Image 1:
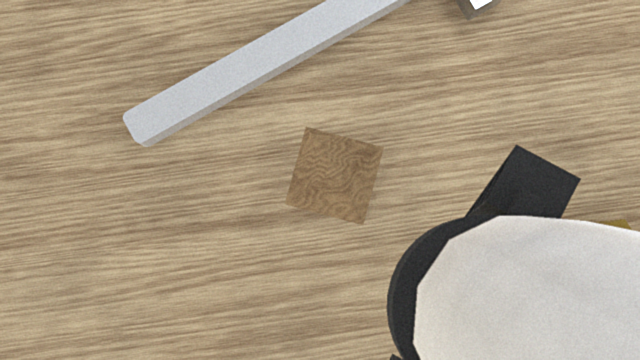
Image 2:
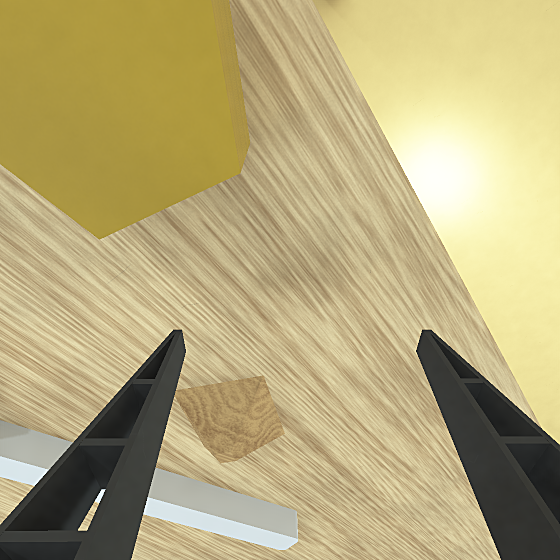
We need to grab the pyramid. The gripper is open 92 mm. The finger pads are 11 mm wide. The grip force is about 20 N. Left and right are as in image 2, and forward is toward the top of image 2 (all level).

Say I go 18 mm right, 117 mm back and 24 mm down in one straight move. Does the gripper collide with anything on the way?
Yes.
